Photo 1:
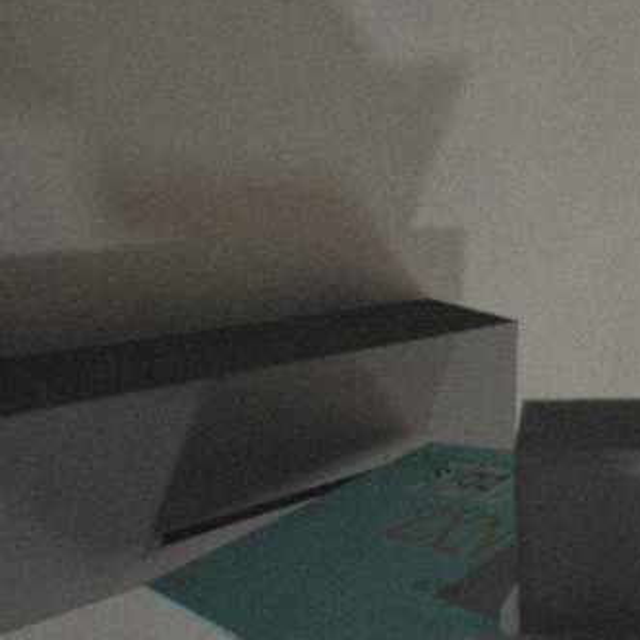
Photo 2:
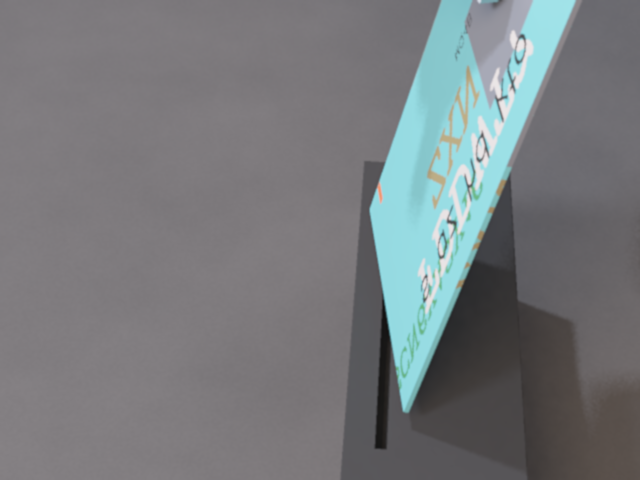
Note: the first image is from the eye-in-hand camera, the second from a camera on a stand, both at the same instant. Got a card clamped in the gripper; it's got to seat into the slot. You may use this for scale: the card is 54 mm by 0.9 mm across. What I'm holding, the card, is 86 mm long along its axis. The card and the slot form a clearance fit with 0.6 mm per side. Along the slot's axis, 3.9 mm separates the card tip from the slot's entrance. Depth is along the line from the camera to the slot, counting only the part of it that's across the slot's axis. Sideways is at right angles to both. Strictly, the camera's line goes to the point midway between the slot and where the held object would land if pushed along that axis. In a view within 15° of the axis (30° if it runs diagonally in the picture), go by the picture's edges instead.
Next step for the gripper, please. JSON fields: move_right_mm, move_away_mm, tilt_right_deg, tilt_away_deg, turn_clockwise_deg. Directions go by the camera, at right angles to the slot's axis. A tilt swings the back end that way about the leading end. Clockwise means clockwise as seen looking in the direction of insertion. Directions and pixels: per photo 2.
{"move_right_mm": 0.3, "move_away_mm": -5.0, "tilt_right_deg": -12, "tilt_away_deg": 0, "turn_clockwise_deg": 9}
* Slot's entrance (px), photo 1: (322, 489)
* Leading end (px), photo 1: (306, 505)
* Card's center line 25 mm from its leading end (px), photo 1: (379, 523)
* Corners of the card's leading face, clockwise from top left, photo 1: (152, 580), (423, 444), (424, 448), (153, 585)
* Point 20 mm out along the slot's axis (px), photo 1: (379, 526)
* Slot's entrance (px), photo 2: (386, 337)
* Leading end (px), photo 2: (387, 304)
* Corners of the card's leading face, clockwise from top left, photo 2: (370, 214), (374, 215), (407, 407), (402, 406)
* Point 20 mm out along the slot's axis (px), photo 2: (392, 257)
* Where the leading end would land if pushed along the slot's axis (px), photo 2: (386, 318)
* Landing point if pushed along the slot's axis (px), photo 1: (296, 498)
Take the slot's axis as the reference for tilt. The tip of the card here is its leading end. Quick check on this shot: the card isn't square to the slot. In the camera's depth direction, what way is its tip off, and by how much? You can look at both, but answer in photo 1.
Away from the camera, 8°
